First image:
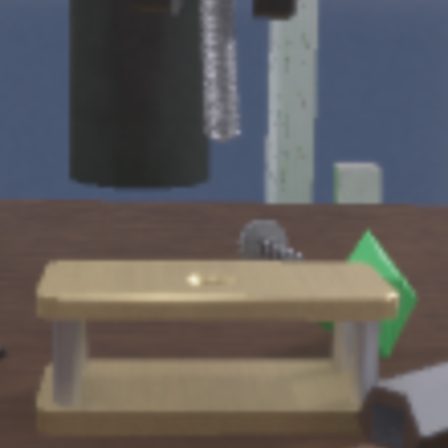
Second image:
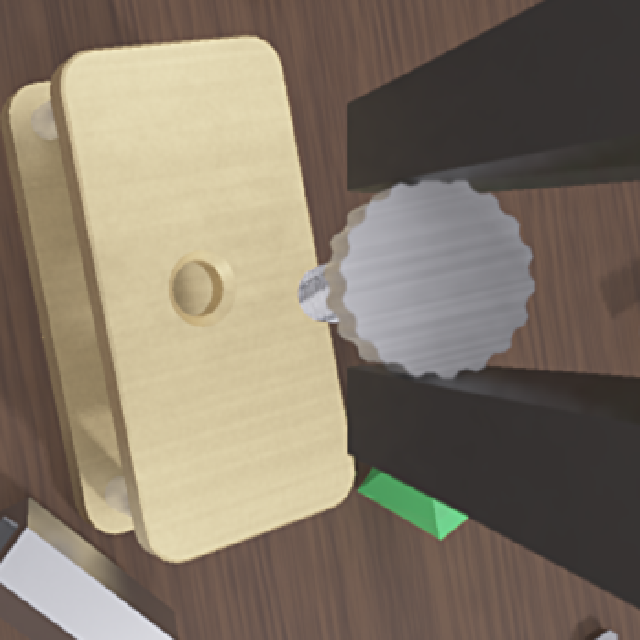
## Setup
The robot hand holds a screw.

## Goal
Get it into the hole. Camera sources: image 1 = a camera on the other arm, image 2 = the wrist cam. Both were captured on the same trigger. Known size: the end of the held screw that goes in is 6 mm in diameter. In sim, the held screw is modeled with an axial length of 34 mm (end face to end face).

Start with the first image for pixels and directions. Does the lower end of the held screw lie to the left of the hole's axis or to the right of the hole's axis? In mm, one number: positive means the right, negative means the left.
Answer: +1.4
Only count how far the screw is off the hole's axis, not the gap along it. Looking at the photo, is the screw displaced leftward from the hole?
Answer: No
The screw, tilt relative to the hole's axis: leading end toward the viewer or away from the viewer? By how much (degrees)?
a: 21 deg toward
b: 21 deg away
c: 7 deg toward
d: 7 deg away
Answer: b
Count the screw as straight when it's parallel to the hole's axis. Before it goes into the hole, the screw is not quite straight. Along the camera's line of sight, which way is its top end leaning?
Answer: Toward the camera
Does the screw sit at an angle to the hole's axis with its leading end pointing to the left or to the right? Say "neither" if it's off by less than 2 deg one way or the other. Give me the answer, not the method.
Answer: right
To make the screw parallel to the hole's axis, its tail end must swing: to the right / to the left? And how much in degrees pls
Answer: 3 deg right
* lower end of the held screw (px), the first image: (222, 133)
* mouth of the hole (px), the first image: (212, 280)
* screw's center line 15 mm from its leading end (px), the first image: (219, 57)
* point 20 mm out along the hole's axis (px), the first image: (214, 173)
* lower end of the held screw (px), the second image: (324, 294)
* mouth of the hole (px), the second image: (202, 288)
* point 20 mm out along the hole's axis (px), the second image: (287, 283)
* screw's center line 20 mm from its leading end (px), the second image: (379, 285)
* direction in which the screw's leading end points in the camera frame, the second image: [-0.13, 0.05, 0.99]
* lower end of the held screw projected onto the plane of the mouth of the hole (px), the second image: (201, 299)
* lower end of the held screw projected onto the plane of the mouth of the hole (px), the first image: (219, 280)
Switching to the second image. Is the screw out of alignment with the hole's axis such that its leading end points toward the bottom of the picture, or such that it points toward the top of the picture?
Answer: down
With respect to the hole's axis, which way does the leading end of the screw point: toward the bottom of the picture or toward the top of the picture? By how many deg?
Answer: 2 deg down
